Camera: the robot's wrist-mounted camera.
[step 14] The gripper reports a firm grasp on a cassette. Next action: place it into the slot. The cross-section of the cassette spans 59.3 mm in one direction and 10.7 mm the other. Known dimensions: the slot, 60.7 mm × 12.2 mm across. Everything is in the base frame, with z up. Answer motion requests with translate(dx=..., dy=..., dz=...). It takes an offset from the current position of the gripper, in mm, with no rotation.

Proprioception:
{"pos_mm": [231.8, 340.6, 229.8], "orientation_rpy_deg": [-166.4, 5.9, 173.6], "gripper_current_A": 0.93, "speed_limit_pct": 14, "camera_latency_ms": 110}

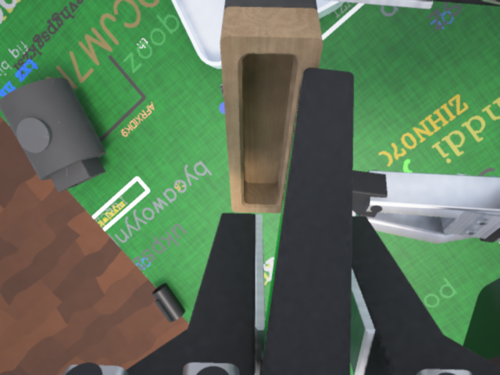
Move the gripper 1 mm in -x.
translate(dx=-1.0, dy=0.0, dz=0.0)
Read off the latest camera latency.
110 ms
